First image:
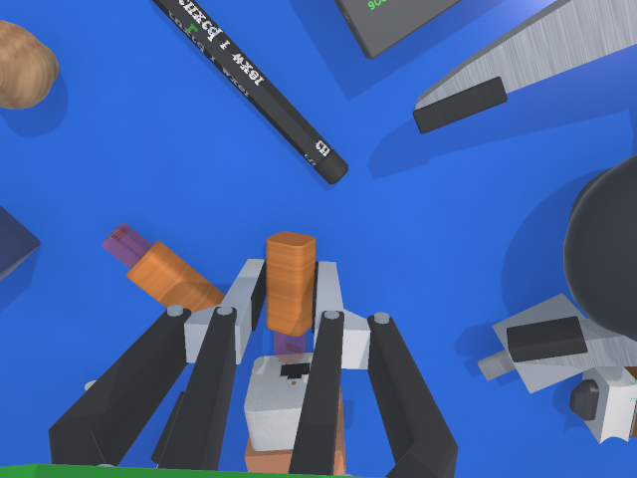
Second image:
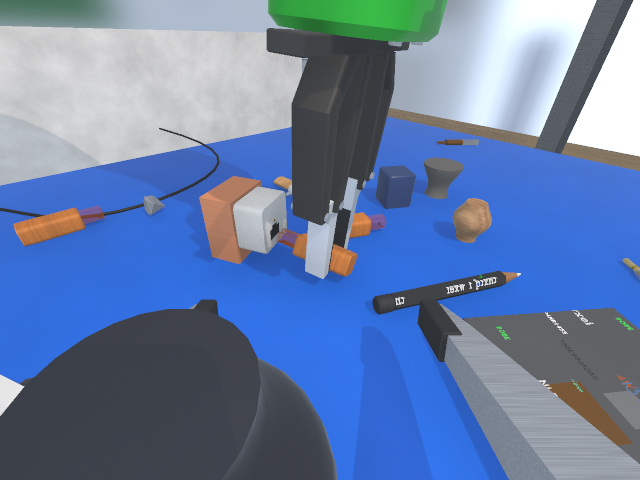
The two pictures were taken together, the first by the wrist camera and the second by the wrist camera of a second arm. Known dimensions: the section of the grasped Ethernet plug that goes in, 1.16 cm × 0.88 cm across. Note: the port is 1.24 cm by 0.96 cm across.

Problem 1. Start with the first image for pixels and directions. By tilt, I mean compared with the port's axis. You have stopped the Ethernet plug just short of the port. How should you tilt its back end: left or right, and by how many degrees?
Left, 8.6°

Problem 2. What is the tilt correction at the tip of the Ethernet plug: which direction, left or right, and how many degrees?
Right, 8.6°

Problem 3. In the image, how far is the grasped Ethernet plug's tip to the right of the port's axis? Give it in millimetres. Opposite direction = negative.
-1.5

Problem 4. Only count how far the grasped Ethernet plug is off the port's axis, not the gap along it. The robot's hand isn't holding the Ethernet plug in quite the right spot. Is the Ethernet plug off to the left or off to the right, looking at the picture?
It's off to the left.

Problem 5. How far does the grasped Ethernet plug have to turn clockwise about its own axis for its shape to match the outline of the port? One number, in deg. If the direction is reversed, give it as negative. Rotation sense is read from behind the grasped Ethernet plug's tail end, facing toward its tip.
-26.1

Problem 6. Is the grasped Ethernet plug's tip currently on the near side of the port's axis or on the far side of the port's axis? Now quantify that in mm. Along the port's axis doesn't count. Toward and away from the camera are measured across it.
4.6 mm to the far side

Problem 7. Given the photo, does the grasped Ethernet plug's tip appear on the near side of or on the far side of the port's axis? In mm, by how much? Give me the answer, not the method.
4.6 mm to the far side

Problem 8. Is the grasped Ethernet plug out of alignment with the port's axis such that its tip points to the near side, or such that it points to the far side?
Near side

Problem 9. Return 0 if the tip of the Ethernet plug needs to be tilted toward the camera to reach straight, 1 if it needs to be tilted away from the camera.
1

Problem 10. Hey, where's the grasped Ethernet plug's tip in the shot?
[289, 356]

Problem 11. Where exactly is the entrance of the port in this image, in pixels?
[295, 369]

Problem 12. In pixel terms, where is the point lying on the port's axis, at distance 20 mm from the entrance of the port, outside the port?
[288, 330]

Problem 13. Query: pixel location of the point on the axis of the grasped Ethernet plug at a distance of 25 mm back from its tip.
[290, 304]

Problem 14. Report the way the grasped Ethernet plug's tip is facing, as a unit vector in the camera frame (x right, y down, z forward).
[-0.03, 0.95, 0.31]

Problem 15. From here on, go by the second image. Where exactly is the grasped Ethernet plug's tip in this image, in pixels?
[281, 235]

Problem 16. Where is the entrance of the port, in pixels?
[274, 231]

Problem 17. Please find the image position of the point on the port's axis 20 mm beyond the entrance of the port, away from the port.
[301, 237]

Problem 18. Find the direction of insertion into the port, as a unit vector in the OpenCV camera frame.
[-0.94, -0.21, 0.28]

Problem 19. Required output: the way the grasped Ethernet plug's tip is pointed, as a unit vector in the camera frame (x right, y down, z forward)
[-0.88, -0.35, 0.33]

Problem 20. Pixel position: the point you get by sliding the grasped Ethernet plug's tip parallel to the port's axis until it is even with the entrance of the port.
[276, 234]

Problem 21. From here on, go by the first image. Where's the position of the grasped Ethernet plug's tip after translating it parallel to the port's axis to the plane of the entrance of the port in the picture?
[290, 363]

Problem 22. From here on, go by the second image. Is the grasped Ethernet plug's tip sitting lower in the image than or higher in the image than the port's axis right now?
Lower

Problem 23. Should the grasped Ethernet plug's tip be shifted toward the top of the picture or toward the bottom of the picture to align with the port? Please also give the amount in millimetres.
2.2 mm up

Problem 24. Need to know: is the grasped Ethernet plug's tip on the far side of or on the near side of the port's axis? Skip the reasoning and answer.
Far side

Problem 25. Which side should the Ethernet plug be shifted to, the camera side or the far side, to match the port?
The camera side, 4.4 mm.

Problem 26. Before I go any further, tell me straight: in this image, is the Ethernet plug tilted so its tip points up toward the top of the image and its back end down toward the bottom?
Yes

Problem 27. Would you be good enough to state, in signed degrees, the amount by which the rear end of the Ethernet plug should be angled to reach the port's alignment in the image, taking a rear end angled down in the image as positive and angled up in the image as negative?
-8.8°
